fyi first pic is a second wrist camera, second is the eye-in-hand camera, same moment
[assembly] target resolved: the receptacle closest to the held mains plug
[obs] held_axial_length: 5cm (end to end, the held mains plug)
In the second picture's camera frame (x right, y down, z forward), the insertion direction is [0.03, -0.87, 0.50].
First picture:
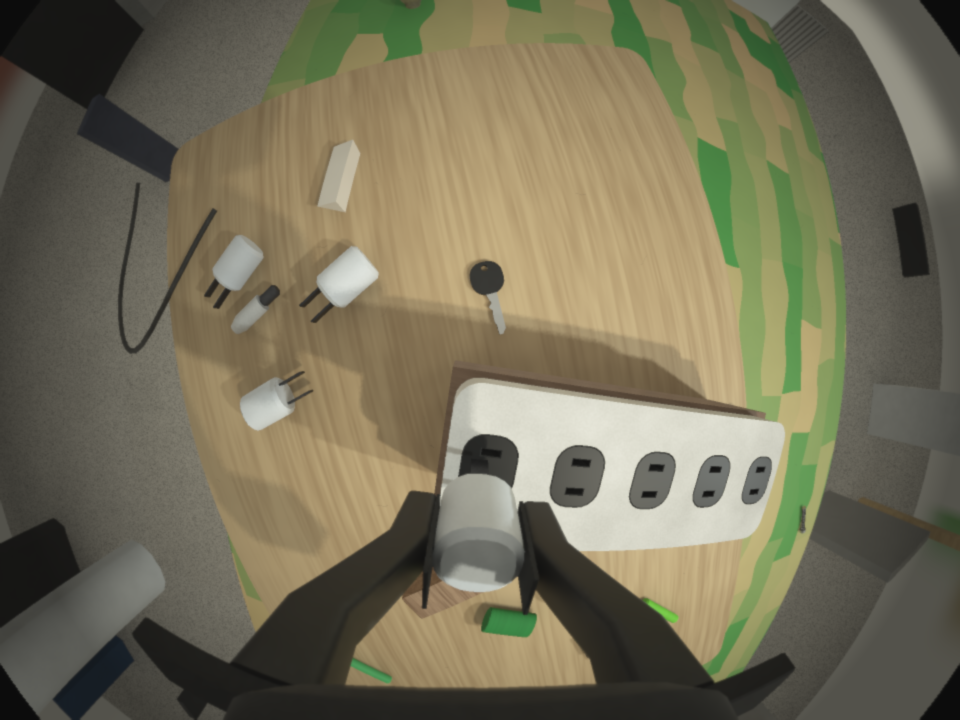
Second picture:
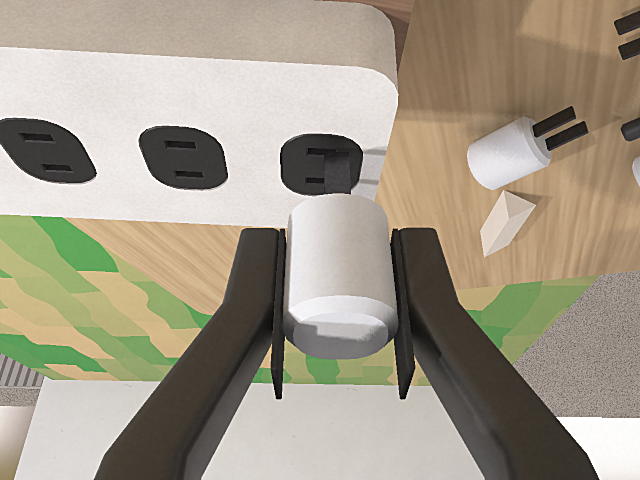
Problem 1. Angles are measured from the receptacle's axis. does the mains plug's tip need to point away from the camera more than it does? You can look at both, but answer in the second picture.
no

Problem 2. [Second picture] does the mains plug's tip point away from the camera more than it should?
yes

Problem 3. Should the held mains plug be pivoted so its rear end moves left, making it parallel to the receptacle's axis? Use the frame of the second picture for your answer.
Yes

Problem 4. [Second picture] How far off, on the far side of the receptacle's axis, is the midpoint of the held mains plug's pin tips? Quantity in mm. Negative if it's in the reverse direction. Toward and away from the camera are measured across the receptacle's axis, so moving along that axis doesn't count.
-2.1

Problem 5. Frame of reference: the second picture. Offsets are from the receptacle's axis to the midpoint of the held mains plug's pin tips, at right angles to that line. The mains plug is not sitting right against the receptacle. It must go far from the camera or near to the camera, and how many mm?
Far from the camera, by 2.1 mm.

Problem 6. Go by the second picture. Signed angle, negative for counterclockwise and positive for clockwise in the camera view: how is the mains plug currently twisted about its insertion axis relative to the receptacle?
-3°

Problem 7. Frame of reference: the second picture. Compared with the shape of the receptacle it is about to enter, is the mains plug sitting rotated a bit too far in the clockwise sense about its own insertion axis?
No

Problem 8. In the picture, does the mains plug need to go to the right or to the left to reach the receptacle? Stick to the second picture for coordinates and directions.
It needs to go to the left.

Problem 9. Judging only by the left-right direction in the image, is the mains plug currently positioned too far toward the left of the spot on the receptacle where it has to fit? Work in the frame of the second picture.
No
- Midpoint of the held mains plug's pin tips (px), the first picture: [477, 475]
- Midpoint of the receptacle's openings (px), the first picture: [488, 468]
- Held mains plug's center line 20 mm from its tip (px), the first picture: [477, 505]
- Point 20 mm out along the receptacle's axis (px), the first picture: [493, 488]
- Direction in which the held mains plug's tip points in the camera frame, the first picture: [-0.01, -0.20, 0.98]
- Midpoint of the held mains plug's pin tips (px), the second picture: [335, 171]
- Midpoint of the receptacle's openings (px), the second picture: [320, 167]
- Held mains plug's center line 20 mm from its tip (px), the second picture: [337, 228]
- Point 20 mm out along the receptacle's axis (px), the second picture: [318, 230]
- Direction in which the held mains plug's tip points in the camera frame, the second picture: [0.00, -0.78, 0.63]
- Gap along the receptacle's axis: 2.7 mm
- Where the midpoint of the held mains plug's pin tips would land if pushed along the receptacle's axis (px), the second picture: [335, 163]
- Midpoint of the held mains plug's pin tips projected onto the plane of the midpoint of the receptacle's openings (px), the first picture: [477, 472]

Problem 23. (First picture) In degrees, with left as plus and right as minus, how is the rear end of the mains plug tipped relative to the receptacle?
+4°
